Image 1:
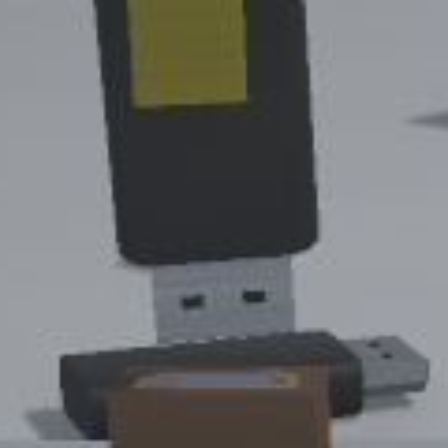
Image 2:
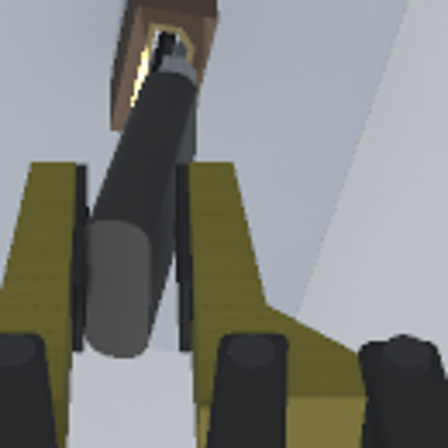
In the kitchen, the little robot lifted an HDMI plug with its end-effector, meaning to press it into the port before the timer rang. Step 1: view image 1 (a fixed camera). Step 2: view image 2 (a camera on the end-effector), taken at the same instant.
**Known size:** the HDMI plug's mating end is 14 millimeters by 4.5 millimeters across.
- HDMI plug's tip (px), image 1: (225, 329)
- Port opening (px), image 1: (218, 379)
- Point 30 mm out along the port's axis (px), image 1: (202, 80)
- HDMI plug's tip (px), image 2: (179, 100)
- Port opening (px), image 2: (162, 76)
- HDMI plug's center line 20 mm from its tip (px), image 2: (153, 180)
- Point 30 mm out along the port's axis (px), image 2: (167, 204)
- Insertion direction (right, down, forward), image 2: [0.01, -0.60, 0.80]
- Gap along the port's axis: 4.6 mm
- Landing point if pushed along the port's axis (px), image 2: (178, 83)
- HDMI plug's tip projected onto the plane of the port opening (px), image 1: (227, 373)
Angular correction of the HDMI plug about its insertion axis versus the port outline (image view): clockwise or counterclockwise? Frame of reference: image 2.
clockwise
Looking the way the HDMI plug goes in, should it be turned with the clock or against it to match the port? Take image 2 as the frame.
With it
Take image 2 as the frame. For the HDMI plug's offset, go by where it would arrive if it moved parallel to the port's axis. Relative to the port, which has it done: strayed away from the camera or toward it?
away
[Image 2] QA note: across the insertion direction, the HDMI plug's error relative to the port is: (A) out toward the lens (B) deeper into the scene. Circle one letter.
B
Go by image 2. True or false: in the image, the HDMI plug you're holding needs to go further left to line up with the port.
True
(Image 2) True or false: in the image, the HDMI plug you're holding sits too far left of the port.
False
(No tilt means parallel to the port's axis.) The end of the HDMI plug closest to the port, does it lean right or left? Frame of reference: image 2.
It leans right.
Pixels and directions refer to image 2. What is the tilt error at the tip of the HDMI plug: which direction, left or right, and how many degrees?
Right, 11°
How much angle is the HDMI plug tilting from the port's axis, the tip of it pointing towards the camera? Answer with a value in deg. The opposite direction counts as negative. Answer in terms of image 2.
-2
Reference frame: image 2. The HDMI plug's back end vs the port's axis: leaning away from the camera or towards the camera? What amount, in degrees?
2° towards
